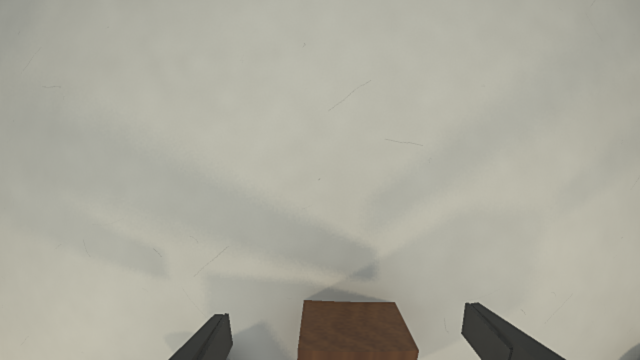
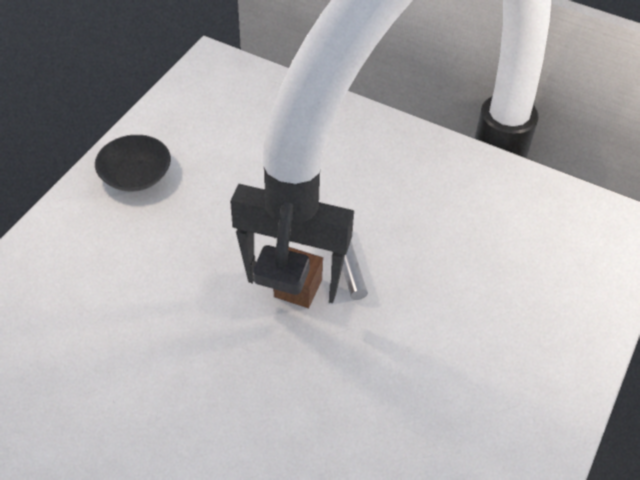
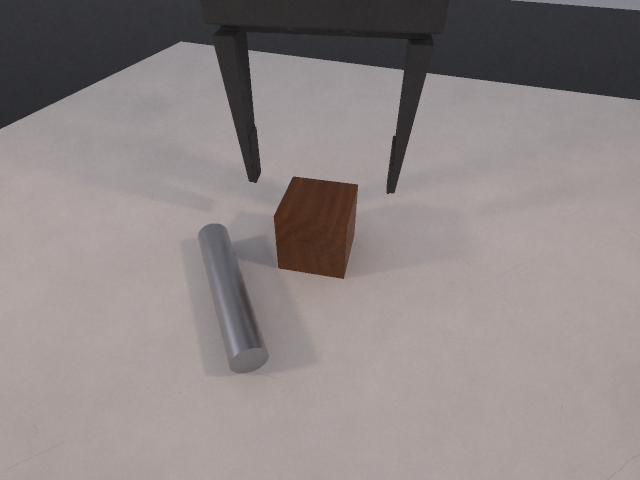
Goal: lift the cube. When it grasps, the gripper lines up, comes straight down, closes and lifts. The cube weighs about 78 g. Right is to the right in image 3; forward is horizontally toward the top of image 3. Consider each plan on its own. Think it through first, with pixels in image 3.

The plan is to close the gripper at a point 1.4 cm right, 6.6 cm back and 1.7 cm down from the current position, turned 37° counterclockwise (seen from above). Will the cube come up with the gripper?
Open fingertips: (275, 282) and (400, 233)
Their height above the table: 2.7 cm
Way in: clear.
The fingers overlap it by 2.4 cm from their tips.
They meet a corner or a slope.
That's too steep for friction to hold.
Answer: No

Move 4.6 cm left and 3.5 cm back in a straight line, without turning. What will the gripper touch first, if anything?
Path of the gripper's tip: (321, 183) to (258, 209)
Height above the table: 4.3 cm to 4.3 cm
After 3.3 cm, a finger hits the cube at (356, 189).
Answer: The cube

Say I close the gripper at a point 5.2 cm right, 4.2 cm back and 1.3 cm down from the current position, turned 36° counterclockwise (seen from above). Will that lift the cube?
Open fingertips: (332, 253) and (446, 211)
Their height above the table: 3.0 cm
Way in: a finger hits the cube at (326, 223).
Answer: No

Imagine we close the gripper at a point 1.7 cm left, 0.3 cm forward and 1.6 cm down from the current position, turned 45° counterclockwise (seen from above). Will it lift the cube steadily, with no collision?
Open fingertips: (246, 221) and (348, 177)
Their height above the table: 2.7 cm
Way in: clear.
The fingers overlap it by 2.4 cm from their tips.
They meet a corner or a slope.
That's too steep for friction to hold.
Answer: No

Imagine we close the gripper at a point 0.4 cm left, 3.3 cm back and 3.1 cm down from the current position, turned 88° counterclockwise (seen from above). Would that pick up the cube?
Open fingertips: (304, 288) and (327, 202)
Their height above the table: 1.2 cm
Way in: clear.
The fingers overlap it by 3.8 cm from their tips.
Width at the pads: 5.0 cm
Once gripped, the pads press on it head-on.
Weight: about 78 g
Center of mass: (318, 226), 0.1 cm horizontally from the middle of where it's gripped
The pads can hold that.
Answer: Yes.

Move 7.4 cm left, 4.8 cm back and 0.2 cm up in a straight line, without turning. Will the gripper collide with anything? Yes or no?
Path of the gripper's tip: (321, 183) to (215, 218)
Height above the table: 4.3 cm to 4.5 cm
After 3.0 cm, a finger hits the cube at (357, 186).
Answer: Yes

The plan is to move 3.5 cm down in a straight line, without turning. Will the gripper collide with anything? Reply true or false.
Path of the gripper's tip: (321, 183) to (321, 217)
Height above the table: 4.3 cm to 0.8 cm
Nothing is in the way.
Answer: false

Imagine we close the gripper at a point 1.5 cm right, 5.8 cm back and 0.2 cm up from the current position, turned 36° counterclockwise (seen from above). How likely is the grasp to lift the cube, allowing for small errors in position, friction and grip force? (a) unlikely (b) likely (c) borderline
Open fingertips: (275, 252) and (405, 207)
Their height above the table: 4.5 cm
Way in: clear.
The fingers overlap it by 0.6 cm from their tips.
They meet a corner or a slope.
That's too steep for friction to hold.
Answer: a
